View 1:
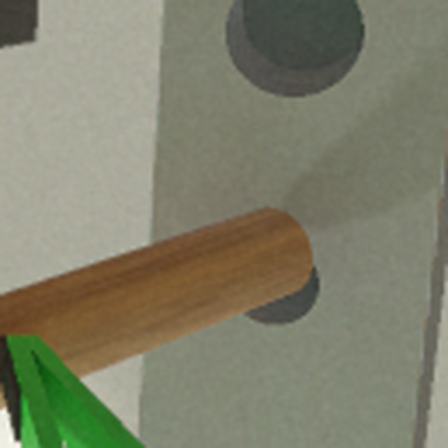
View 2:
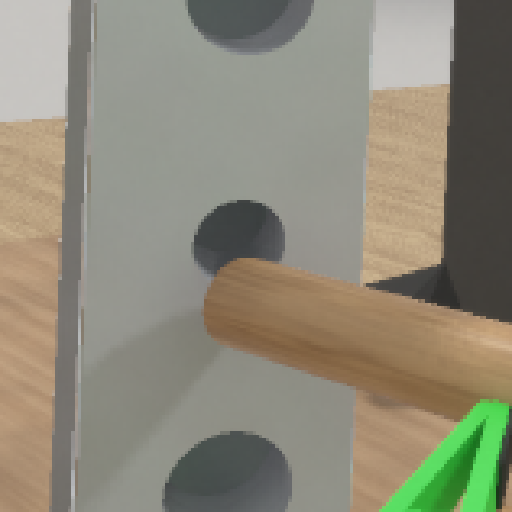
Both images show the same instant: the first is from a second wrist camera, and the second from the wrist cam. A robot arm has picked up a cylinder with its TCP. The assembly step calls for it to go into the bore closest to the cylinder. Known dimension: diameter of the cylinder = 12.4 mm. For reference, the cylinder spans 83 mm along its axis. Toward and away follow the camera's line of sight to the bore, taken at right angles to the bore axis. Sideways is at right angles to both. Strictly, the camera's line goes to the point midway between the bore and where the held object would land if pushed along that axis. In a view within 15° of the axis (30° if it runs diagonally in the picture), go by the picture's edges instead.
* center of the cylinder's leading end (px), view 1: (273, 251)
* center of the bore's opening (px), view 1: (272, 282)
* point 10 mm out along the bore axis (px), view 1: (265, 307)
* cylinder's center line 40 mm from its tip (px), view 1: (68, 326)
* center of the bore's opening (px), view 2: (239, 244)
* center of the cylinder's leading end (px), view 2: (240, 301)
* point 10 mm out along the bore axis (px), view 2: (248, 262)
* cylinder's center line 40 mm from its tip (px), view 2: (446, 362)
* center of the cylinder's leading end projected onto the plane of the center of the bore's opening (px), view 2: (236, 290)
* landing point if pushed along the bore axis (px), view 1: (277, 239)
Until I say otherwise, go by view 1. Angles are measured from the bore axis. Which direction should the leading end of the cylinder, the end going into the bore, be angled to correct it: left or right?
left
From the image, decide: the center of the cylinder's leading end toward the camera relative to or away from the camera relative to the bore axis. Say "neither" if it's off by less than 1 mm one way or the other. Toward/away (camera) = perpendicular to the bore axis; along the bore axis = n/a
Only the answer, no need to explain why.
toward
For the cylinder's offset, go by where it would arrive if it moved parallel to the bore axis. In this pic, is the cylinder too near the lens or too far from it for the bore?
Too near
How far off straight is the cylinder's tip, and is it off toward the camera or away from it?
8°, toward the camera
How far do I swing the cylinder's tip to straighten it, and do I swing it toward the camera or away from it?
8°, away from the camera
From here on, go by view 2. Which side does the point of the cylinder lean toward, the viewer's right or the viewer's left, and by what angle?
The viewer's left, 29°
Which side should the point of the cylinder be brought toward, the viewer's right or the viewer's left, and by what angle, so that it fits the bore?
The viewer's right, 29°
